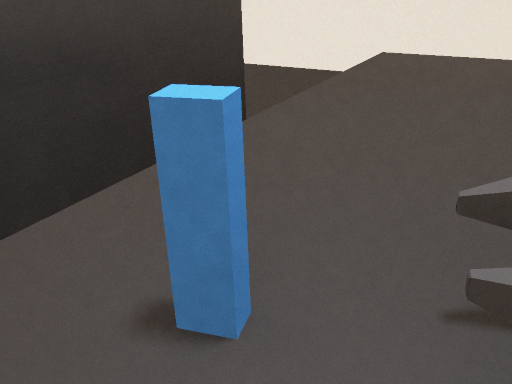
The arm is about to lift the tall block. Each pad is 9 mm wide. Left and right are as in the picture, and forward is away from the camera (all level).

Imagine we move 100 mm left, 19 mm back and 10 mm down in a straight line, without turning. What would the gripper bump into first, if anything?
Nothing
